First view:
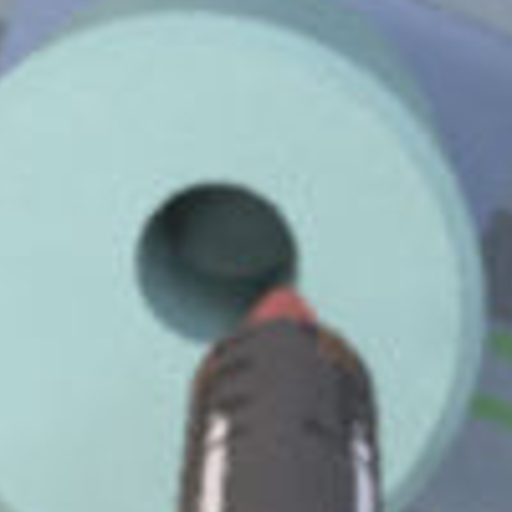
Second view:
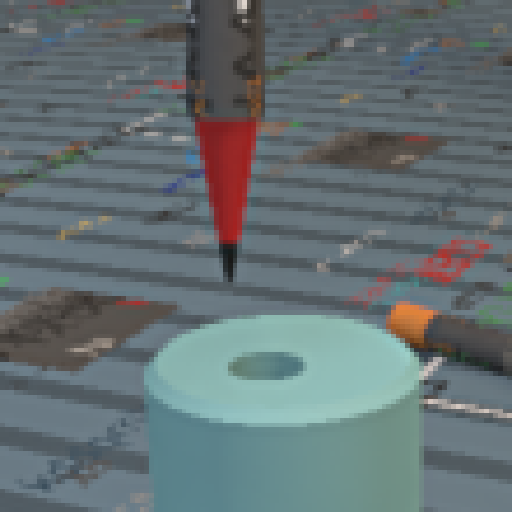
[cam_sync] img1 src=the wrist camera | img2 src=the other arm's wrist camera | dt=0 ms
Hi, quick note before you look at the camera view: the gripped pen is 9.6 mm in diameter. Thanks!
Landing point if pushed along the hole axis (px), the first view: x=287, y=257
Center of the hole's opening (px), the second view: x=266, y=366
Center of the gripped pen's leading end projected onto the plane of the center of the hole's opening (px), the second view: x=232, y=367
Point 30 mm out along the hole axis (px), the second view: x=259, y=136
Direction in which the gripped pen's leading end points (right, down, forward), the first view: [-0.02, -0.41, 0.91]
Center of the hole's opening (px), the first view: x=217, y=264
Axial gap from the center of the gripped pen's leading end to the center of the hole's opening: 11.5 mm
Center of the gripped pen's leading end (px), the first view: x=285, y=287
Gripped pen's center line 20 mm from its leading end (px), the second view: x=226, y=121
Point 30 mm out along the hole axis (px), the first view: x=197, y=352
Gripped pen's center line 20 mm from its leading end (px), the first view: x=282, y=403
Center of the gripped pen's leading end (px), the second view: x=229, y=281
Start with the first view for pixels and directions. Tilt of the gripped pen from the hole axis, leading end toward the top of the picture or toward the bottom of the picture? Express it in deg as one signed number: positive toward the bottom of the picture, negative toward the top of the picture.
-8
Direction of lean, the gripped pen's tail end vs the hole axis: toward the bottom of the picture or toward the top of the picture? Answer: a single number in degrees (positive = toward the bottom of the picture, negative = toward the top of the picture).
8
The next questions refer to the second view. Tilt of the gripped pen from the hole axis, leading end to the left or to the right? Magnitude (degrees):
1° left
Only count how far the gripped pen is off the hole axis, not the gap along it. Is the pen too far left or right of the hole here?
left
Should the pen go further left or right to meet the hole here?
right
